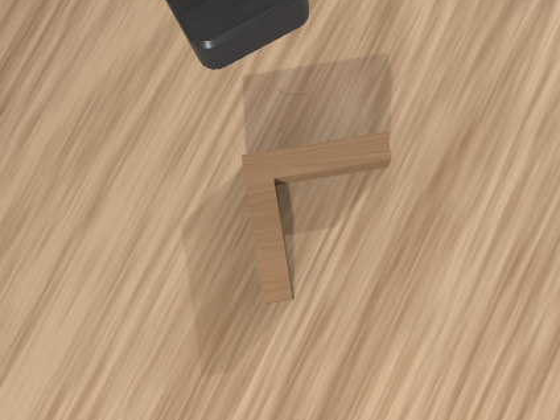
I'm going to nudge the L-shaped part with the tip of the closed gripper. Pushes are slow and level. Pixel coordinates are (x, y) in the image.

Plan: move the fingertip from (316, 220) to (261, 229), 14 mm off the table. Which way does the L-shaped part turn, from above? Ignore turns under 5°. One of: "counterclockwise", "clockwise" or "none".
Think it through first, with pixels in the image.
In the image, it goes mostly left.
The center of mass is at (296, 197).
The push's line passes below the center of mass.
Pushing left, below the center of mass, turns it clockwise.
Answer: clockwise
